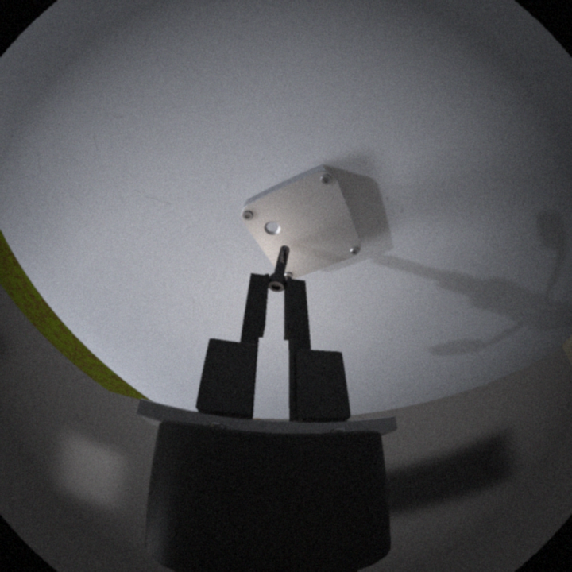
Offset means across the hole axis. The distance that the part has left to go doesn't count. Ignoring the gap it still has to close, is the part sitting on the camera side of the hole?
No
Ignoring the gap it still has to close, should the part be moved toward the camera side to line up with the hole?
Yes
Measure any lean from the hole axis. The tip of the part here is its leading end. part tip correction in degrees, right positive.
-8
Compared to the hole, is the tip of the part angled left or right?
Right.
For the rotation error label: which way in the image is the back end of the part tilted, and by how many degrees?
Left, 8°
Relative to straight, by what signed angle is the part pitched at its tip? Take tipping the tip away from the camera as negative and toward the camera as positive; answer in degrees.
+5°
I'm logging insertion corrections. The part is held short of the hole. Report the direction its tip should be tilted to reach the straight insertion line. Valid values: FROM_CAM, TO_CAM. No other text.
FROM_CAM
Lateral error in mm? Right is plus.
8 mm
